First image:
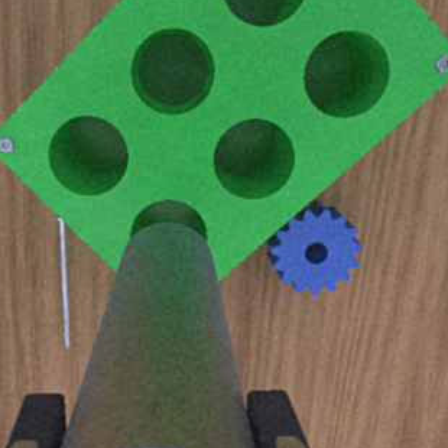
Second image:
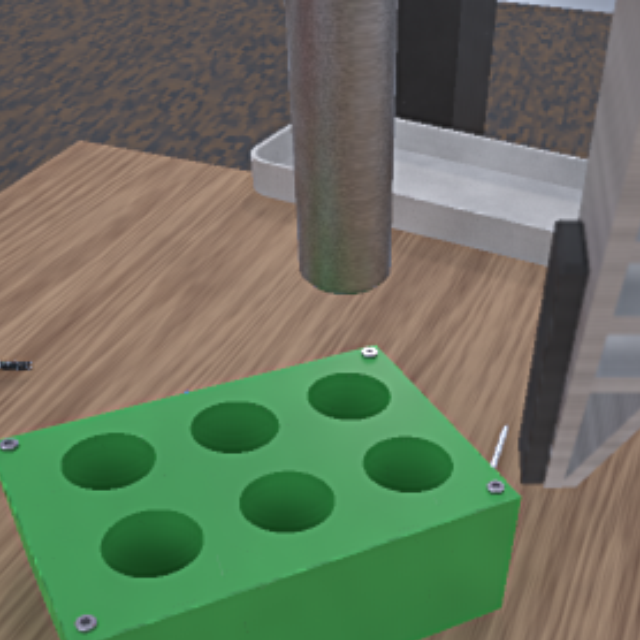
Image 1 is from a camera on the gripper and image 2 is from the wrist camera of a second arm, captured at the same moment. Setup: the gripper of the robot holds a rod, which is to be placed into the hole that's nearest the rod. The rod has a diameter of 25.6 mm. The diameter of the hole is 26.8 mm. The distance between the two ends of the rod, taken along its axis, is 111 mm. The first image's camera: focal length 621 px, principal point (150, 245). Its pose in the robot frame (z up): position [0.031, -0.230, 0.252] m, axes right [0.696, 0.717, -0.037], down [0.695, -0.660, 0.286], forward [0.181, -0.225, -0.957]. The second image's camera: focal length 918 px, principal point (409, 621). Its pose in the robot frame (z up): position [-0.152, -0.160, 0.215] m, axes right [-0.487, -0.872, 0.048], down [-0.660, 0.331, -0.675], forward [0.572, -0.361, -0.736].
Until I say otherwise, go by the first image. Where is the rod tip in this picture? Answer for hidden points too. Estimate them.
(167, 265)

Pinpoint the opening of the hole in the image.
(168, 237)

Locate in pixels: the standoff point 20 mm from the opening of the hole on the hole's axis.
(168, 255)

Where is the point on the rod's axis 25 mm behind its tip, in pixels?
(165, 295)

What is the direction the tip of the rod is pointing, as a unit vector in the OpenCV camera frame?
[0.04, -0.25, 0.97]

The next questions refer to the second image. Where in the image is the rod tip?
(345, 274)

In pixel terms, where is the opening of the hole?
(349, 395)

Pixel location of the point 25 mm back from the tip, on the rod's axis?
(343, 185)

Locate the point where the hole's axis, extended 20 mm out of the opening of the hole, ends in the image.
(349, 339)

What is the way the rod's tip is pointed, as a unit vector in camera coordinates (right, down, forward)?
[-0.04, 0.65, 0.76]

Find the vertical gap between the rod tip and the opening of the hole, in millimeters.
42.3 mm

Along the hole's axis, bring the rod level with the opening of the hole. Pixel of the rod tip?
(345, 402)

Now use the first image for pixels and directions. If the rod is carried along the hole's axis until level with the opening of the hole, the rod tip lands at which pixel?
(168, 226)

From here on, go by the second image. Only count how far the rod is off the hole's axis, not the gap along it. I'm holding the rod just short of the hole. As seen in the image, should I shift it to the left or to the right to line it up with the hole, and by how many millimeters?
To the right, 1.1 mm

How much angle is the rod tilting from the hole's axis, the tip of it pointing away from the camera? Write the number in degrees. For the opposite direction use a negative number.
2

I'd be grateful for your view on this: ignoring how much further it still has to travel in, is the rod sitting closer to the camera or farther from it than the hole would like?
closer

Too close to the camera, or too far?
Too close.

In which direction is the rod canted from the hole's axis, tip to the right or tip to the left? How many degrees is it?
right, 1 degree

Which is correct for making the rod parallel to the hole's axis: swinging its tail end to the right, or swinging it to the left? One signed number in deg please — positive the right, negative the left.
1
